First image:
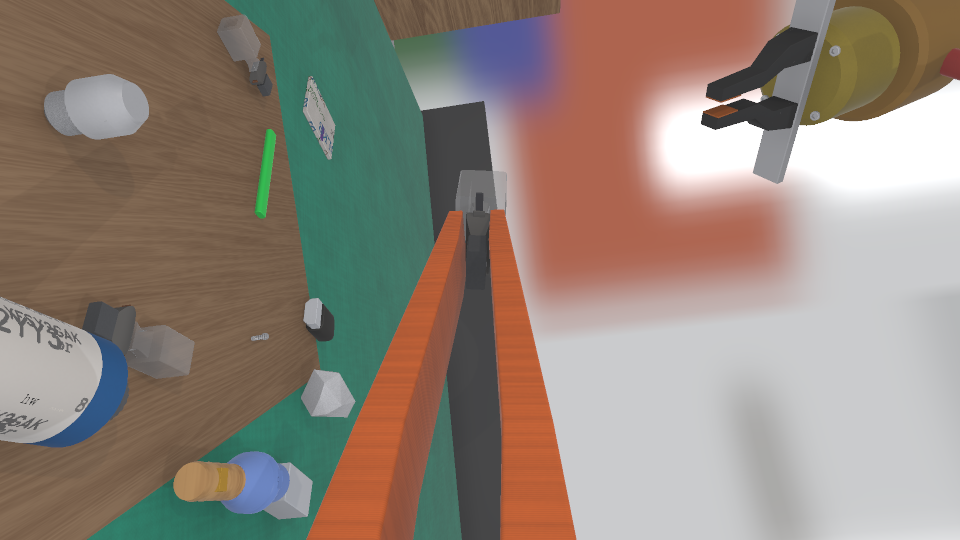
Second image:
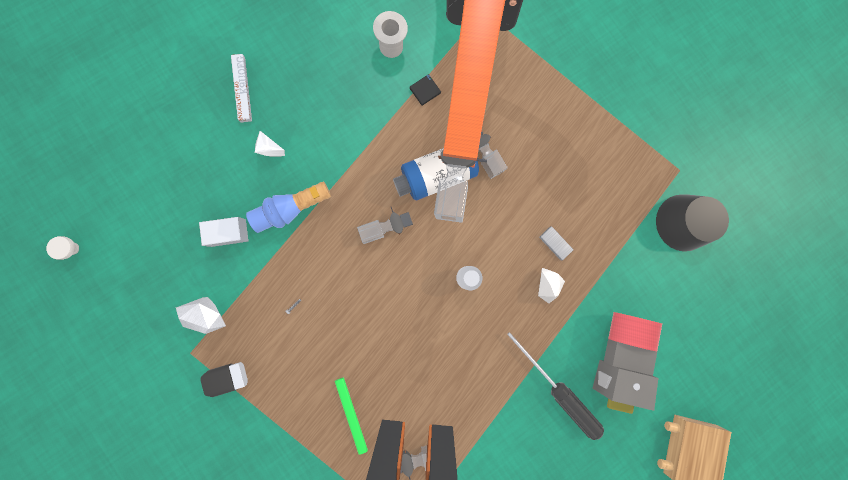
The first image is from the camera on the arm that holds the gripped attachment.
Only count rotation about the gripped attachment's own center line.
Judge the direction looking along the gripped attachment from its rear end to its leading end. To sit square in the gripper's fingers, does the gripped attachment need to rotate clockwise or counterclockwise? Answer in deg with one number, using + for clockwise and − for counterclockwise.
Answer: -5
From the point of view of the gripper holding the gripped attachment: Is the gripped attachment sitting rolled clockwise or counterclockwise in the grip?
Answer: Clockwise
